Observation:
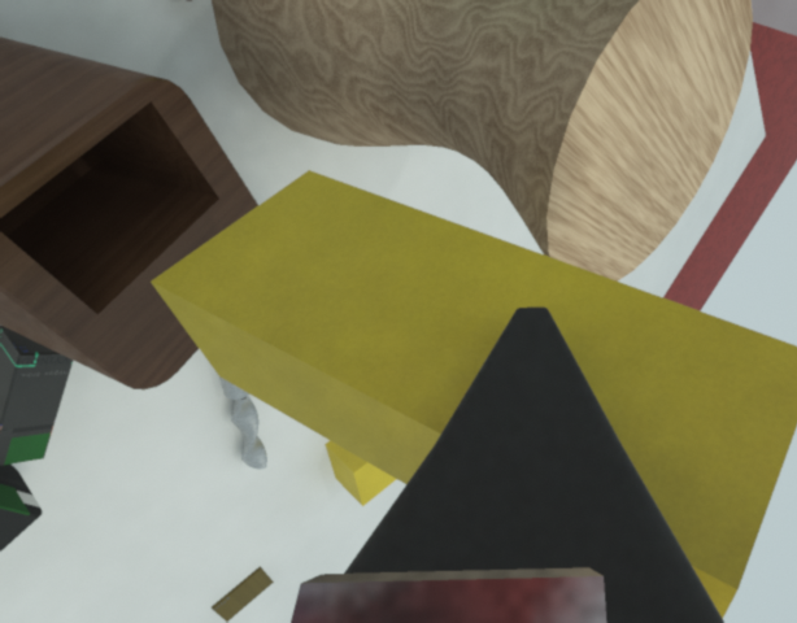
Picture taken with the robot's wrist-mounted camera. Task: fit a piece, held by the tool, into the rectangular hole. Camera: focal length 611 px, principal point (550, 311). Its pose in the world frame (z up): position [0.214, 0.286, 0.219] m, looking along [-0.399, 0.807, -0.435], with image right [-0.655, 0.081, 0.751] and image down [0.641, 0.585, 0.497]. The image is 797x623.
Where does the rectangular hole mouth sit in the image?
(124, 209)
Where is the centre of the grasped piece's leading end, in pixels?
(264, 272)
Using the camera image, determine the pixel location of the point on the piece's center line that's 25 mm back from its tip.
(351, 313)
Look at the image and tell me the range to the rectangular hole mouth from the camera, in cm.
16.9 cm
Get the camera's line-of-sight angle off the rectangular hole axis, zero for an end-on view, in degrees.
37
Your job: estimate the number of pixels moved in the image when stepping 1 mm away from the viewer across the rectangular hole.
4.4
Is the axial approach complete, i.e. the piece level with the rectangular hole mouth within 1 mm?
no
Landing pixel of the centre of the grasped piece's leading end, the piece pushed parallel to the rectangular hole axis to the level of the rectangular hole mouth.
(139, 226)
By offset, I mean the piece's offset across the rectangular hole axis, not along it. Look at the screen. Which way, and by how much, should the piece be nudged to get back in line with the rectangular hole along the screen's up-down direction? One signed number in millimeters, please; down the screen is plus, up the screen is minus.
-2.5 mm
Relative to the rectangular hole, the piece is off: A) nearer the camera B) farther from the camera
B
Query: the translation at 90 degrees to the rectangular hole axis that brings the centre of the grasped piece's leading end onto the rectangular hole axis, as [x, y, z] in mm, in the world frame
[0.0, -5.7, 0.0]
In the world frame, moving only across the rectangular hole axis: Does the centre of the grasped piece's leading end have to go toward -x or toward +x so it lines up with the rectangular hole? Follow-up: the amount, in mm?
0.0 mm
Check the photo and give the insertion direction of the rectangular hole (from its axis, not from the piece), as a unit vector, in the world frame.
[0.28, 0.00, -0.96]
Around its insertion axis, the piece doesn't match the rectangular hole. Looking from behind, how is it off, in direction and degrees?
Clockwise by 7°
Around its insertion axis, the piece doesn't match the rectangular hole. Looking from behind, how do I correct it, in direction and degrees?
Counter-clockwise by 7°
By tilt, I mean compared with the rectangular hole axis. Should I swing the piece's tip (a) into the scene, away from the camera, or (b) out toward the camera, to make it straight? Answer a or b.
b
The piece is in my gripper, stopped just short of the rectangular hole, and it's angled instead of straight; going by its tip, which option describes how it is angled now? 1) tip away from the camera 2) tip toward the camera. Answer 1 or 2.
1
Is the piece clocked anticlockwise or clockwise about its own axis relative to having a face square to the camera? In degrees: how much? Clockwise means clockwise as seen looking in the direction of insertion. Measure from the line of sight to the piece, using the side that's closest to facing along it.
30 degrees clockwise
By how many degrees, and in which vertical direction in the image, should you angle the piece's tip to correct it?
4° down
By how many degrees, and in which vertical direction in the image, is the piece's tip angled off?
4° up
